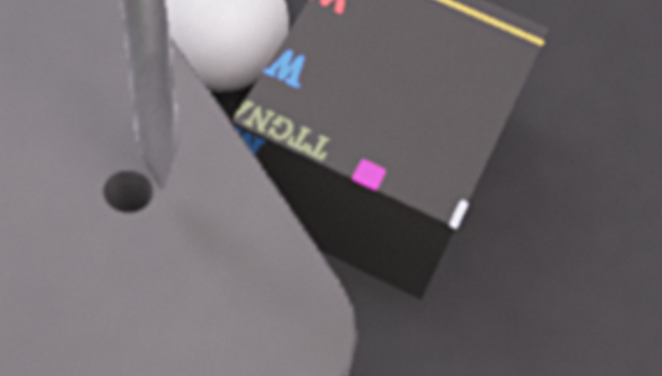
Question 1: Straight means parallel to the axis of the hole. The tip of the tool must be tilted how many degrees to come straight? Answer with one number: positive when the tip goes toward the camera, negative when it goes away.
-12°
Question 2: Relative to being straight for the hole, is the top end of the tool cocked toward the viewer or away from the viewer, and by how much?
Away from the viewer, 12°
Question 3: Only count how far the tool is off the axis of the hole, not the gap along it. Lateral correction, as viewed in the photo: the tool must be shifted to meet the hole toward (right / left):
Left
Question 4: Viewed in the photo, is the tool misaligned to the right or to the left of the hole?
Right
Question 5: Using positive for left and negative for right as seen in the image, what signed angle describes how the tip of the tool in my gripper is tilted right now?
-8°
